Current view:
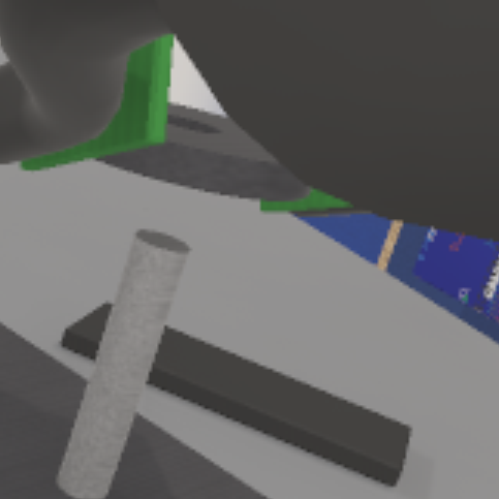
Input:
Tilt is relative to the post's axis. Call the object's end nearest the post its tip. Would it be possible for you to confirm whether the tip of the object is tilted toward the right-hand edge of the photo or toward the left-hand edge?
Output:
It is tilted toward the right-hand edge.
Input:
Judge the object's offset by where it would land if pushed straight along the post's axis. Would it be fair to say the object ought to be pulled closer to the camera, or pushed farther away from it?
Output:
pulled
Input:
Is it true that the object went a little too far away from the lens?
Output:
Yes
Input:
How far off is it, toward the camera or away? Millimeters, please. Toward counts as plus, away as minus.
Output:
-14.9 mm
